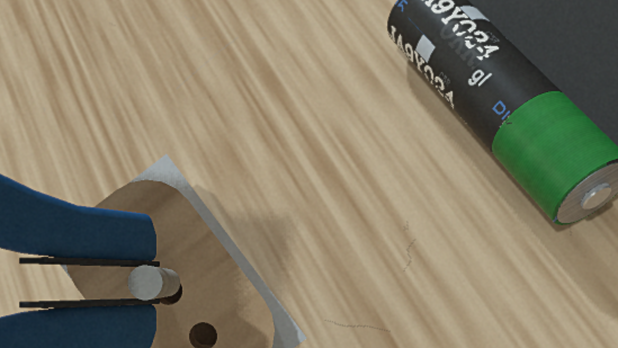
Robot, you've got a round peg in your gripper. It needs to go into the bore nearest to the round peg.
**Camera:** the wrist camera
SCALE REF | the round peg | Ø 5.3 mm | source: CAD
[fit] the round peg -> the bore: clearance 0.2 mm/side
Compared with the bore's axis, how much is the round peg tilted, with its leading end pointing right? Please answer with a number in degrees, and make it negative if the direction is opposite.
0
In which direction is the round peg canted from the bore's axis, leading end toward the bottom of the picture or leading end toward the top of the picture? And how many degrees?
0 degrees
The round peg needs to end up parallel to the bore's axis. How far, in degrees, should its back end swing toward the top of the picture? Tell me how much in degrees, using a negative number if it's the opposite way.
0
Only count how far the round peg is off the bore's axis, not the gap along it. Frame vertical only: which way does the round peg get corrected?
Toward the bottom
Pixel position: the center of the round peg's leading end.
[166, 282]
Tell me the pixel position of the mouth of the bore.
[168, 290]
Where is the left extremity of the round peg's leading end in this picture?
[152, 282]
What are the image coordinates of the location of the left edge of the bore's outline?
[154, 290]
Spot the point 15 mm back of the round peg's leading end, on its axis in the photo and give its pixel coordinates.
[156, 282]
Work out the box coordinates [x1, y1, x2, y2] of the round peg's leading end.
[152, 268, 180, 296]
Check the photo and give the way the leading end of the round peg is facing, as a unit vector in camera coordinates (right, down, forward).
[0.02, 0.00, 1.00]
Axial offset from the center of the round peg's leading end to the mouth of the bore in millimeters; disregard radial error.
Hard to tell when looking along the axis: probably 0 to 12 mm. A side view would help.
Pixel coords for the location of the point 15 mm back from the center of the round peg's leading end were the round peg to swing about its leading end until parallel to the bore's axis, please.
[156, 282]
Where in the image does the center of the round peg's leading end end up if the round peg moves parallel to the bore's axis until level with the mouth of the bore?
[171, 282]
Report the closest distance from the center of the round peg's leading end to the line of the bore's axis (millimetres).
2 mm
